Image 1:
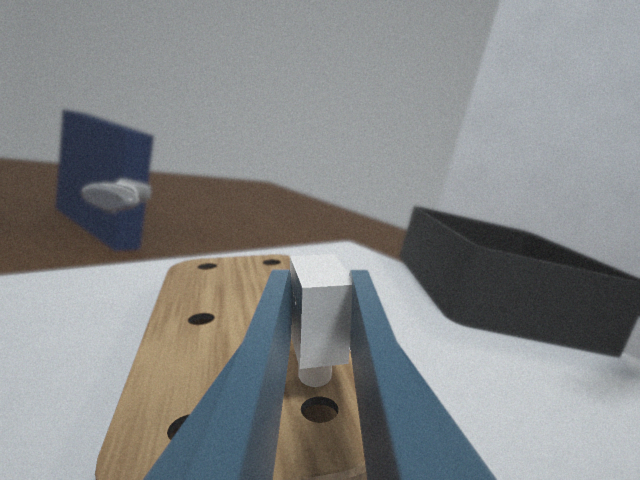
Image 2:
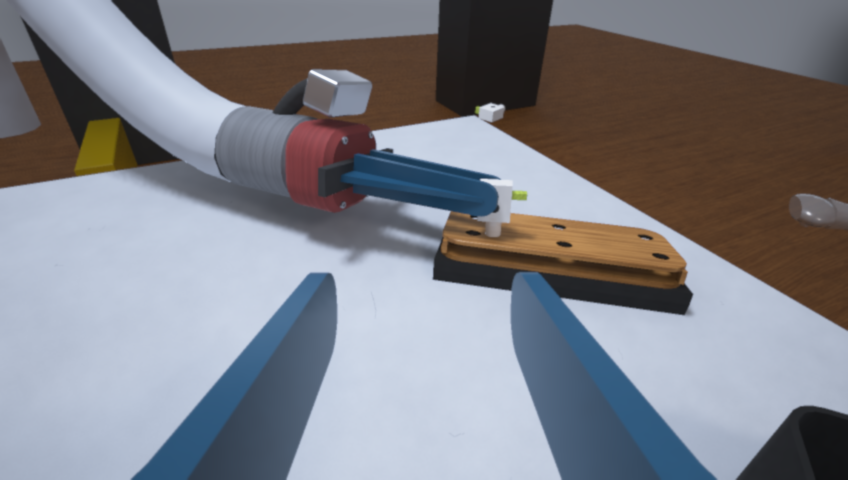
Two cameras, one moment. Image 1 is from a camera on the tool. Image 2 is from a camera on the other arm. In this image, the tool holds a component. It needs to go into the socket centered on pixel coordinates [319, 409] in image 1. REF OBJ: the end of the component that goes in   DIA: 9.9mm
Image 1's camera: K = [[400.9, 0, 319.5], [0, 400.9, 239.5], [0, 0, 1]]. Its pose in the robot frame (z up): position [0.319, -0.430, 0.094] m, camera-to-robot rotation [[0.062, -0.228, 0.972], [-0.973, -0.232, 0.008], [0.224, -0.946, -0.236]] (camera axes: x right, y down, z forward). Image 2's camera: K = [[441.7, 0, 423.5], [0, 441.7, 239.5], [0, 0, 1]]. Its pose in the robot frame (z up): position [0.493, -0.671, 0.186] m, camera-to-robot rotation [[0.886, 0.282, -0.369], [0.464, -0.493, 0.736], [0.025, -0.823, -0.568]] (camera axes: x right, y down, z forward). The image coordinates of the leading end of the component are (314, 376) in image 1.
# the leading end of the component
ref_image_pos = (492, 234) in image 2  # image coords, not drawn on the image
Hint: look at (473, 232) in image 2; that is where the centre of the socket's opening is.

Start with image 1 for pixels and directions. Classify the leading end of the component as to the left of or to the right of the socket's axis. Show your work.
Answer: Tip at (314, 376), socket at (319, 409)
Gap along the axis ≈ 1.2 mm
Pushed straight in, it lands at (314, 379)
Its miss has a component of 5.2 px left
Scale that way ≈ 3.52 px/mm
Offset = 5.2 / 3.52 = 1.5 mm
=> Left

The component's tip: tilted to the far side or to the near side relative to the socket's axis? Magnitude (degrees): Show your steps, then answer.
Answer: If it were straight, the component would be seen about 54° from end-on
It's seen about 51° from end-on
Its tail end leans 54 - 51 = 3° to the near side, so its tip points to the far side
=> 3° to the far side

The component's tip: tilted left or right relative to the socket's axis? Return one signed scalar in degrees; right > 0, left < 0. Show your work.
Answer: Tip at (314, 376)
30 mm back along its center line: (319, 285)
If it were straight, that would be at (316, 282)
The difference has a component of 3.4 px right
At about 3.64 px/mm, that's 3.4 / 3.64 = 0.9 mm
Its tail end leans asin(0.9 / 30) = 2° that way, so its tip points left
=> -2

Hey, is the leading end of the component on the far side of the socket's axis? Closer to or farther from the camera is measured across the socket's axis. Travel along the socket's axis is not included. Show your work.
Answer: Image 1: tip at (314, 376), socket at (319, 409)
Image 2: tip at (492, 234), socket at (473, 232)
Let g be the gap along the axis, d the offset away from image 1's camera, and s the offset to the right in image 1
s ≈ -1.5 mm
In image 1 it looks 9.0 mm out along the axis: 0.77 g + 0.64 d + 0.01 s = 9.0
In image 2 it looks 12.7 mm across the axis (right is positive): 0.97 d - 0.26 s = 12.7
Solving: g = 1.2 mm, d = 12.7 mm
=> Yes
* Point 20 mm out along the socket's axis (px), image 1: (320, 343)
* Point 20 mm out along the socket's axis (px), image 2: (476, 204)
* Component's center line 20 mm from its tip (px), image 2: (494, 205)
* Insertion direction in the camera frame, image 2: [-0.06, 0.92, 0.38]
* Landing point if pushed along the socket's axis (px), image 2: (492, 236)
